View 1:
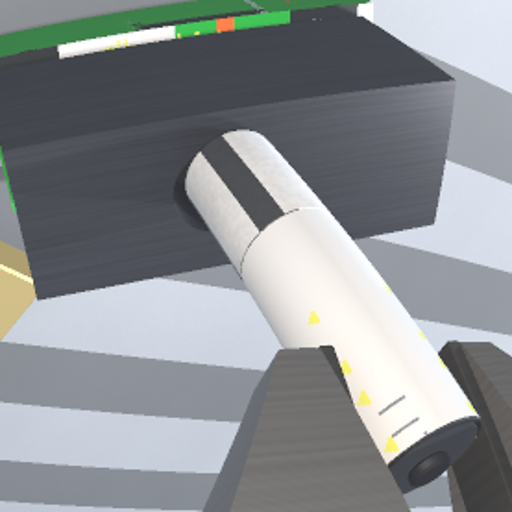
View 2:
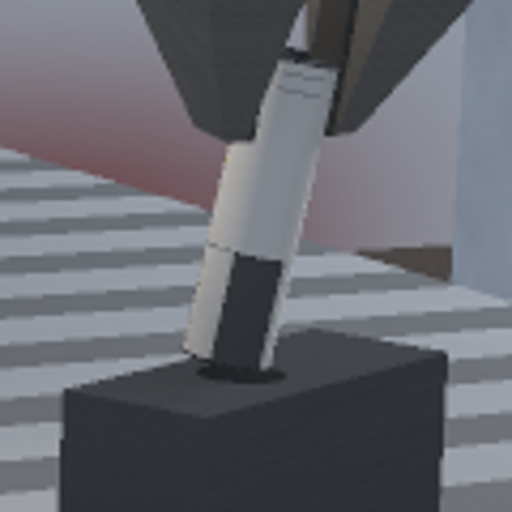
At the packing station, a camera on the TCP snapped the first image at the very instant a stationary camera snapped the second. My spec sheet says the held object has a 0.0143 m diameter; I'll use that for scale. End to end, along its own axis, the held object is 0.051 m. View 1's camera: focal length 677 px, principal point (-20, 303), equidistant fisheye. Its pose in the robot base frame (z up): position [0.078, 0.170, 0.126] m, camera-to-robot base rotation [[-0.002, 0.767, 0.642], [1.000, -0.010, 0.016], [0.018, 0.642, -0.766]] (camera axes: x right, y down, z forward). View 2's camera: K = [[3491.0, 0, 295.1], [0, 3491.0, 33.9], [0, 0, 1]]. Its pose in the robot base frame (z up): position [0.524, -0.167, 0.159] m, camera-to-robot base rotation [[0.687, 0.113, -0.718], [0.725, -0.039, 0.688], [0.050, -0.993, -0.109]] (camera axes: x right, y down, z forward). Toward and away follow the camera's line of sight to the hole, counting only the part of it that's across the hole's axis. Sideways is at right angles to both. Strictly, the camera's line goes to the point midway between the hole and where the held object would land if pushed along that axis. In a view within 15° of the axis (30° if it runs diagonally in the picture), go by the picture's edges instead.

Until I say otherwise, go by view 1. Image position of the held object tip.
(228, 170)
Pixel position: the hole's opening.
(220, 189)
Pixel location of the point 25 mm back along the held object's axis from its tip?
(317, 290)
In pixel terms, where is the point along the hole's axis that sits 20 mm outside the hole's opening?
(267, 272)
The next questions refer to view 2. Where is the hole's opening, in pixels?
(241, 373)
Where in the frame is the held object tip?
(224, 361)
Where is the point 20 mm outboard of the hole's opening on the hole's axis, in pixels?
(248, 250)
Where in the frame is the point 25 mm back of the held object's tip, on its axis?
(259, 209)
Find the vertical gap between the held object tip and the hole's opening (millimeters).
1.3
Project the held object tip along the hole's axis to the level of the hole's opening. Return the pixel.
(224, 369)
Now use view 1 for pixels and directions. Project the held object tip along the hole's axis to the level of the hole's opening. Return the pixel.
(225, 165)
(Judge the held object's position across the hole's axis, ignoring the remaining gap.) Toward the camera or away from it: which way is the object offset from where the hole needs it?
Toward
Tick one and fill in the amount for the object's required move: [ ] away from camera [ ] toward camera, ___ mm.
Away from camera, 3.2 mm
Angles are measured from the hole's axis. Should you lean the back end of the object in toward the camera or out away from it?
toward
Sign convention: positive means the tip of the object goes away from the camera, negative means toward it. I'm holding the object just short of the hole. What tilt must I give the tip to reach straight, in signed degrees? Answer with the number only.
10
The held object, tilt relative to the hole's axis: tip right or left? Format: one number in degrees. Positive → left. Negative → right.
4
